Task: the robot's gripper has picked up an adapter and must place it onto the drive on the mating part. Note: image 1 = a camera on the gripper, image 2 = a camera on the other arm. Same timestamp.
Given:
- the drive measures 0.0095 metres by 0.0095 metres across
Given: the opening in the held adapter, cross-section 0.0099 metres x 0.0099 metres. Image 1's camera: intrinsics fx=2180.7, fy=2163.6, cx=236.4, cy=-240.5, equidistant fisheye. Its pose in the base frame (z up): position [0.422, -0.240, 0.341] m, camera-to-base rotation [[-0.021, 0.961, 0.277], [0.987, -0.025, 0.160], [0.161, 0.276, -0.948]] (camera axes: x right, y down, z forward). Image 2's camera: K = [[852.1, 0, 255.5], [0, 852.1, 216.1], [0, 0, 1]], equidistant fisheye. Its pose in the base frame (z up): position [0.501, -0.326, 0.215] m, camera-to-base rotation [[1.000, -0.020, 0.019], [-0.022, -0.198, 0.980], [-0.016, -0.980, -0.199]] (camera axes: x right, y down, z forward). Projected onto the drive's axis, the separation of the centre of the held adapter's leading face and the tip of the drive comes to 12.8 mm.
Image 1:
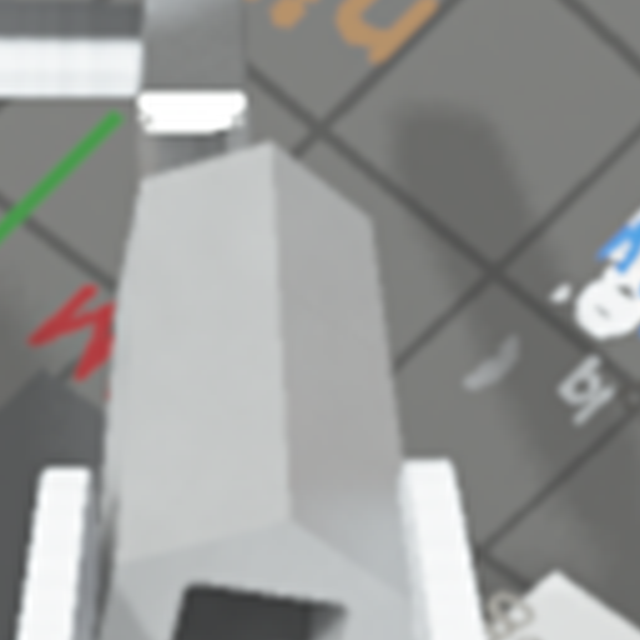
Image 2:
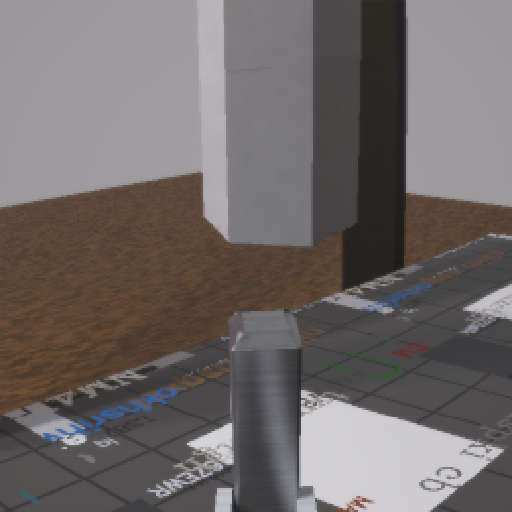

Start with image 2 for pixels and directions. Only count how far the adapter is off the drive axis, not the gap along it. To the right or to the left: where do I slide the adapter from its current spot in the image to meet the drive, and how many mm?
To the left, 2.1 mm
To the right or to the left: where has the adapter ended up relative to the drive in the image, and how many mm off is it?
To the right, 2.1 mm
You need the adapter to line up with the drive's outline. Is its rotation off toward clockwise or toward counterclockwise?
It's off toward clockwise.
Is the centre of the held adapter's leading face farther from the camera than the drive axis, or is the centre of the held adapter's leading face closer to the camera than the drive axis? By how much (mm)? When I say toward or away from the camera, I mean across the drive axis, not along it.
4.3 mm farther
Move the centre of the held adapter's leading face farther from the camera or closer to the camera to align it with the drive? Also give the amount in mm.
4.3 mm closer
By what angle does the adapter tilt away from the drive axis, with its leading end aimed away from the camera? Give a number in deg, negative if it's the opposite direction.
0
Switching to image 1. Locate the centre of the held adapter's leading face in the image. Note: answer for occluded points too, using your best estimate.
(243, 255)
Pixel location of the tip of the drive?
(192, 157)
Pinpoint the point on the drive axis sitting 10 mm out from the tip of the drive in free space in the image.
(191, 212)
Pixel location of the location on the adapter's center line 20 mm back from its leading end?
(246, 389)
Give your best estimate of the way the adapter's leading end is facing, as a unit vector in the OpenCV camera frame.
[-0.01, -0.28, 0.96]
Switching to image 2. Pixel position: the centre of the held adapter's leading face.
(279, 221)
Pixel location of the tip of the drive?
(264, 320)
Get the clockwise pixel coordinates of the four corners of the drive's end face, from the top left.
(234, 308), (289, 306), (295, 332), (237, 335)
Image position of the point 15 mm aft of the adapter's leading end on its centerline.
(279, 113)
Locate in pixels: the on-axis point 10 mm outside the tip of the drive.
(263, 253)
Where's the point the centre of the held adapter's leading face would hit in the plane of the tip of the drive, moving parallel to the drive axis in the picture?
(279, 306)
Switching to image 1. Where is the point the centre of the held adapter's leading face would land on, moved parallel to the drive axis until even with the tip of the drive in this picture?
(242, 182)
